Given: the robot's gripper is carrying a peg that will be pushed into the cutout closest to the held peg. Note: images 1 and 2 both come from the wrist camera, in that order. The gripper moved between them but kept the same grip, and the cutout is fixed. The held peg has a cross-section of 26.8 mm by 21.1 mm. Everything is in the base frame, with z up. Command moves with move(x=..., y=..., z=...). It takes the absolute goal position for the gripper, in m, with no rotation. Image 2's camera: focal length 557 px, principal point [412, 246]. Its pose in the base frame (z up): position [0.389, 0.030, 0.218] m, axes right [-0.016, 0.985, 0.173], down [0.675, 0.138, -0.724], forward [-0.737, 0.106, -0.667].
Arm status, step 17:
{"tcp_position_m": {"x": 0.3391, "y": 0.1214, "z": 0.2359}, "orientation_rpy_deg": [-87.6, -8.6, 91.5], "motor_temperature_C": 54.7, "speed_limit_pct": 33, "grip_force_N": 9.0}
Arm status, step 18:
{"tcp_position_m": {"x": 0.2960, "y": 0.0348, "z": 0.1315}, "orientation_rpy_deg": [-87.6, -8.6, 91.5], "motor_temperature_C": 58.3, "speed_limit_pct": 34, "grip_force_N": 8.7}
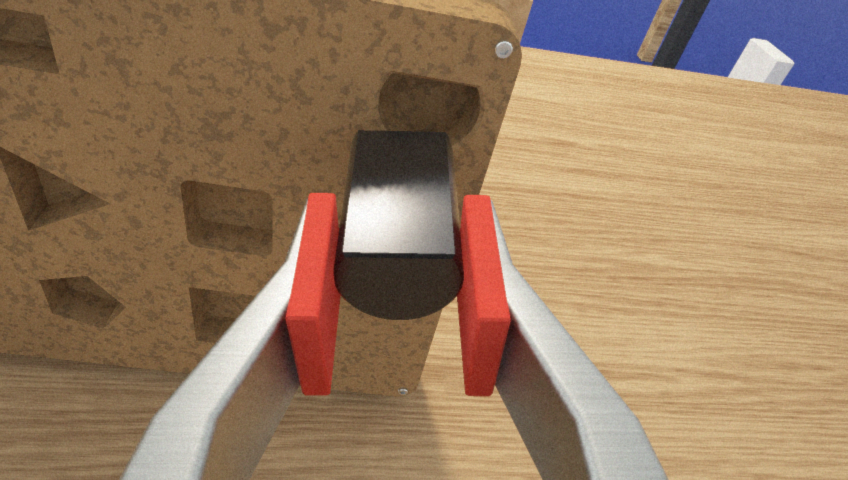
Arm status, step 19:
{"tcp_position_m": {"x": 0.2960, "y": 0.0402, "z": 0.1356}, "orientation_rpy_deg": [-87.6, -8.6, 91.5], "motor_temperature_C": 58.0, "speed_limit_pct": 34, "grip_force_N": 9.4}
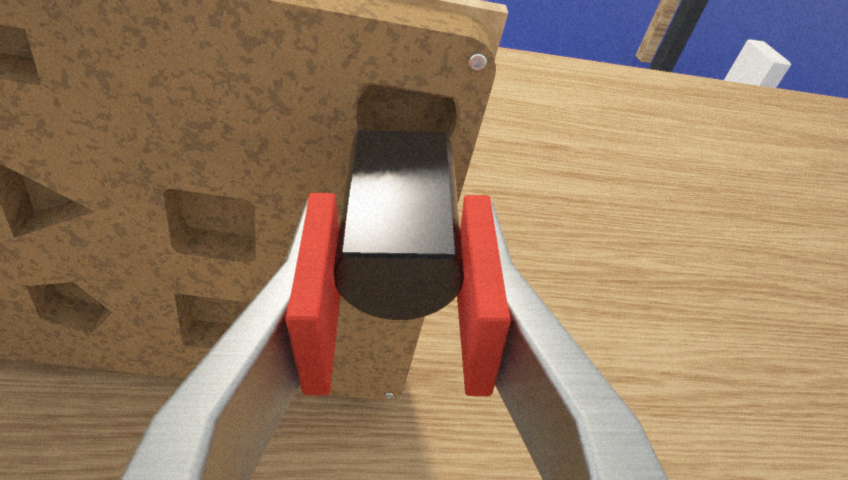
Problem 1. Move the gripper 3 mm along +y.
move(x=0.2960, y=0.0432, z=0.1356)
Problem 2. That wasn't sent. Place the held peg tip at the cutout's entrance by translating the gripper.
move(x=0.2866, y=0.0404, z=0.1406)
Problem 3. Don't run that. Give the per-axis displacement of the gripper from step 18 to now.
{"x": 0.0000, "y": 0.0054, "z": 0.0041}
